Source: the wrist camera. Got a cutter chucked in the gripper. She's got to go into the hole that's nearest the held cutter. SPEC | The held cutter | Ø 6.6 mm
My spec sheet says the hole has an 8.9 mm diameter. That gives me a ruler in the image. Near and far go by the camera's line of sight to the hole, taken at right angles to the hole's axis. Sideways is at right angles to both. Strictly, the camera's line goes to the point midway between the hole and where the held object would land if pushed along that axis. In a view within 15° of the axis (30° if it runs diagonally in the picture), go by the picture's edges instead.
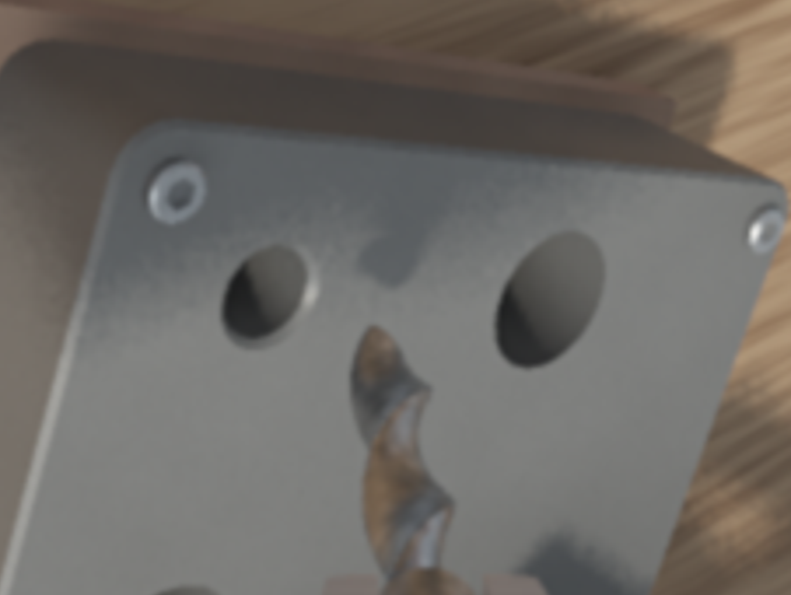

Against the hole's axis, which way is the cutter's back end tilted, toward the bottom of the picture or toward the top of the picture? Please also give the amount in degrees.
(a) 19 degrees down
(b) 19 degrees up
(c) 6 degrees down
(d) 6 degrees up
a

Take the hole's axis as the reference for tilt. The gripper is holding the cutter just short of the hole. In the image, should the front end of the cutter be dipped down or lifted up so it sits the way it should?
down

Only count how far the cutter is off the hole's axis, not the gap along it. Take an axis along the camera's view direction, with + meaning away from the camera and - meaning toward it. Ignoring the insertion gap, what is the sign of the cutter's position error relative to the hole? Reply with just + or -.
+

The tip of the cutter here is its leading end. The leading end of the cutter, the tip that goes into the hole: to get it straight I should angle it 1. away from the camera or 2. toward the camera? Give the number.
2

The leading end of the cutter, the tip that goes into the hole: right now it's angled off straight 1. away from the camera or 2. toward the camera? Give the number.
1
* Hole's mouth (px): (270, 296)
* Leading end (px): (386, 358)
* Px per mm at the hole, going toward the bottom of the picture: 11.6
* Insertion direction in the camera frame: [-0.58, -0.34, 0.74]
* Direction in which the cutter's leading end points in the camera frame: [-0.02, -0.32, 0.95]
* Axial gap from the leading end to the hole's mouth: 11 mm
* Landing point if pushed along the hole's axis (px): (310, 303)
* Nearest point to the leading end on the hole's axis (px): (346, 351)
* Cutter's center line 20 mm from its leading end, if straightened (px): (552, 478)
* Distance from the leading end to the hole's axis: 5 mm
